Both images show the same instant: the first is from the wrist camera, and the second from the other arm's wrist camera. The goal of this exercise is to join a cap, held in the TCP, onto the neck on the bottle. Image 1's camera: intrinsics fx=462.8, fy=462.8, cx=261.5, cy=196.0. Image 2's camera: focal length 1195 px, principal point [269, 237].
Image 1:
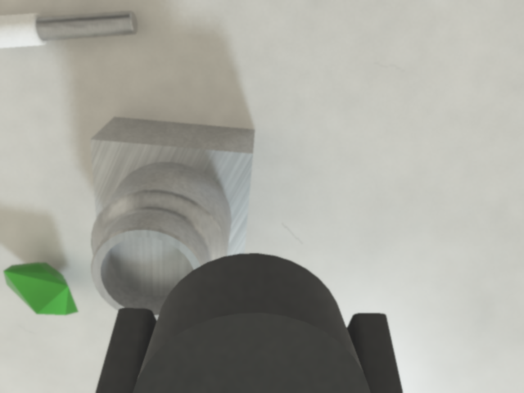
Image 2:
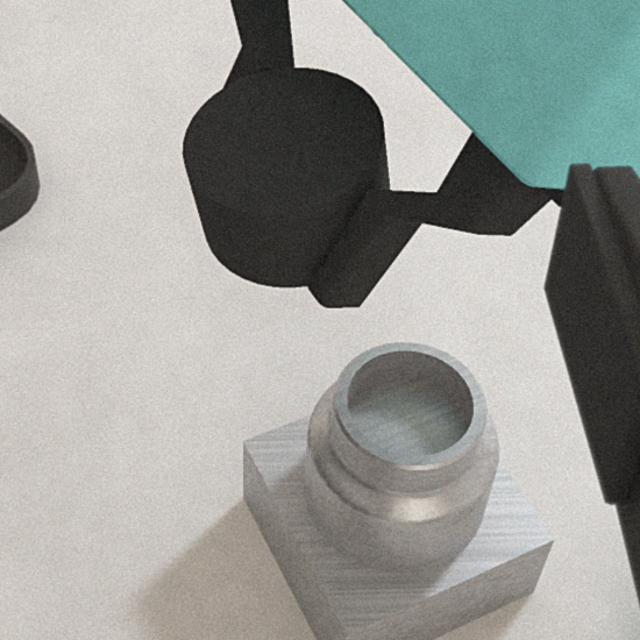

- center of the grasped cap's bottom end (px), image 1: [250, 339]
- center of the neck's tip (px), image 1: [148, 277]
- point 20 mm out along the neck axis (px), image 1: [130, 322]
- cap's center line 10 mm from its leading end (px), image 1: [251, 368]
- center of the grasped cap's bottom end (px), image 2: [297, 213]
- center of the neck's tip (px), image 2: [410, 401]
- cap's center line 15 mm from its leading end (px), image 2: [288, 166]
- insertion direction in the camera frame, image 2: [-0.02, 0.67, 0.74]
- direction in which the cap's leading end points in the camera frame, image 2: [0.14, 0.64, 0.76]
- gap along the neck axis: 0.0387 m
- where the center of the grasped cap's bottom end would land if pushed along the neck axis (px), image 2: [291, 323]
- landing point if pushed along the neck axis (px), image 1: [254, 245]

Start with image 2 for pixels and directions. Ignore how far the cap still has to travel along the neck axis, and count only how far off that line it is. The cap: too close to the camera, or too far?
Too far

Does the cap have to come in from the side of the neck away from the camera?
Yes

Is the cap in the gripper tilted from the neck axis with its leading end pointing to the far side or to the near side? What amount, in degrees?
4° to the far side

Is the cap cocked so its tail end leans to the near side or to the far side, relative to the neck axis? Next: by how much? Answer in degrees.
4° to the near side

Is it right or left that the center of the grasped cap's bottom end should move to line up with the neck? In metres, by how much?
0.0296 m right

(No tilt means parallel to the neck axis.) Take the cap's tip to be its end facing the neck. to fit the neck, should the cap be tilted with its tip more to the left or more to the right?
left

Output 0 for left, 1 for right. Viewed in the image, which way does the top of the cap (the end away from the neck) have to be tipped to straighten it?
1
